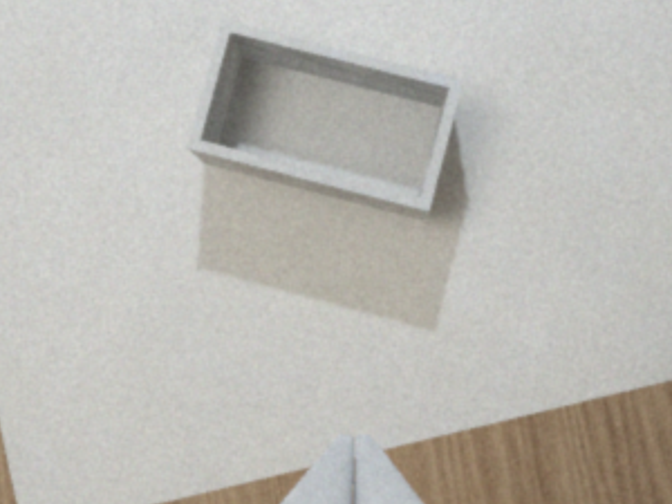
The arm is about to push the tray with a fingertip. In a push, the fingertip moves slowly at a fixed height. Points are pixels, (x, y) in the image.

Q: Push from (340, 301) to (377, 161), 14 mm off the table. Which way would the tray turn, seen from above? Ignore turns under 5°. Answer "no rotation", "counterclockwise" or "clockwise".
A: counterclockwise
